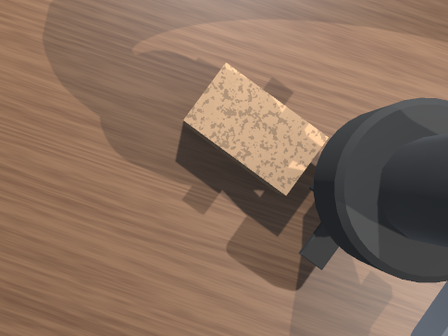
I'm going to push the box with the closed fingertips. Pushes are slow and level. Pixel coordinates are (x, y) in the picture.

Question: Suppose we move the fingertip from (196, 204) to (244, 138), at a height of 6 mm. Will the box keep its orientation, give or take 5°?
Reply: Yes.
